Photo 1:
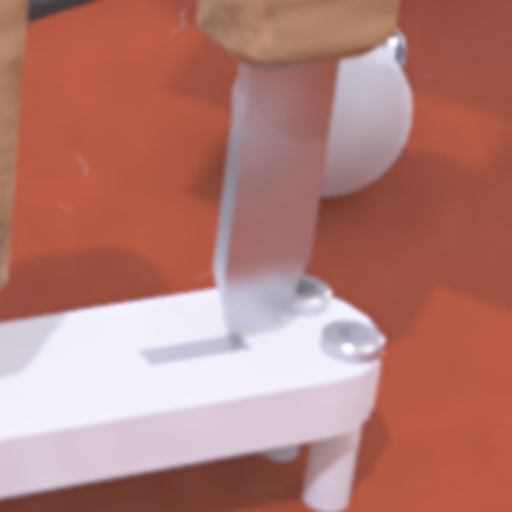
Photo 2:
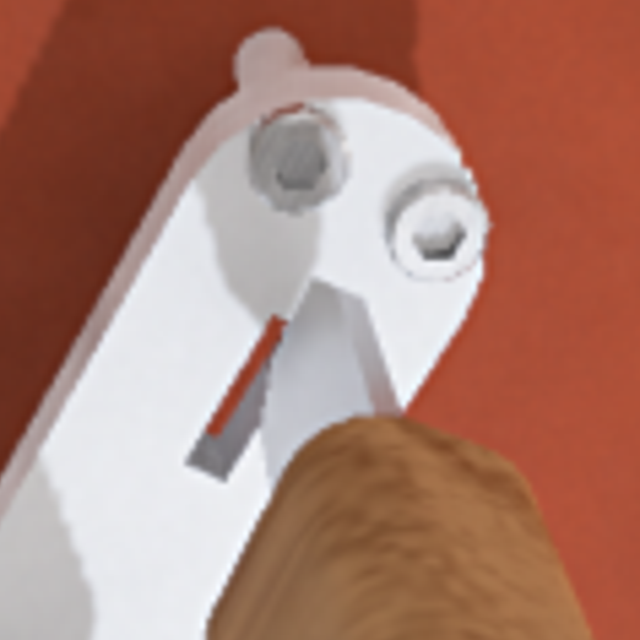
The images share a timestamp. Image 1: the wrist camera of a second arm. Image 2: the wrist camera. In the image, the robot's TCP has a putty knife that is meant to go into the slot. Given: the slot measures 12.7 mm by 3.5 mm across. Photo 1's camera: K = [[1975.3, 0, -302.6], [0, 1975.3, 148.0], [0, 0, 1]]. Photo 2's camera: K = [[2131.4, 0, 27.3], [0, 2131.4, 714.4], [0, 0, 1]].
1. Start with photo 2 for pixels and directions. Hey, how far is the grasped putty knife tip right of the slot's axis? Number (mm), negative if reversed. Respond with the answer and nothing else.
4.5
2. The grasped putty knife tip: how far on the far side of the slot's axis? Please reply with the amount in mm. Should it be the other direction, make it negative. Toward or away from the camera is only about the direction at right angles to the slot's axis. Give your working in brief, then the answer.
Photo 2: leading end at [299, 320], slot at [248, 400]
Photo 1: leading end at [253, 325], slot at [195, 349]
Let g be the gap along the axis, d the offset away from photo 2's camera, and s the offset to the right in photo 2
s ≈ 4.5 mm
In photo 2 it looks -4.6 mm out along the axis: 0.43 g + 0.9 d - 0.03 s = -4.6
In photo 1 it looks 3.6 mm out along the axis: 0.86 g - 0.49 d - 0.14 s = 3.6
Solving: g = 1.6 mm, d = -5.7 mm
Answer: -5.7
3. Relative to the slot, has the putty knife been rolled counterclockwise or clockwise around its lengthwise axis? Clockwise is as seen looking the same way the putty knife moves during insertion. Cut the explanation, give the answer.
counterclockwise
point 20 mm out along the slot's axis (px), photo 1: [215, 189]
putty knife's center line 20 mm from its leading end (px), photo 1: [275, 165]
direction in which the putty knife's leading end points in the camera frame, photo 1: [0.00, 0.90, 0.44]
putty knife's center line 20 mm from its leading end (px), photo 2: [332, 452]
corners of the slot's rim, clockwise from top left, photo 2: [272, 313], [316, 335], [225, 483], [182, 463]
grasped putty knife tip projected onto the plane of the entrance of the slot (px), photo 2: [296, 310]
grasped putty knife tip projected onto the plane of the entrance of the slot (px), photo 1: [251, 338]
